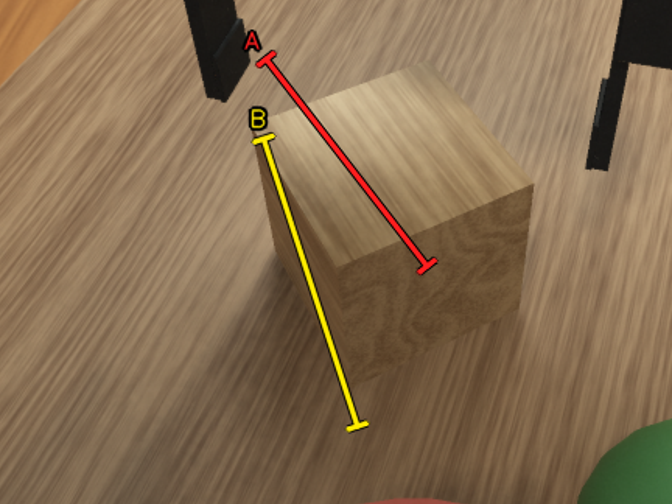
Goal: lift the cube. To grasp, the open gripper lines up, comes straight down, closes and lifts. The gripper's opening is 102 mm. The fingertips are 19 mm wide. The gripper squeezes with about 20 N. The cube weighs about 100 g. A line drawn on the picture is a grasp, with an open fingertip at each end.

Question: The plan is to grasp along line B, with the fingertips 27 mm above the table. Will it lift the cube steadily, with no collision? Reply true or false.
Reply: true
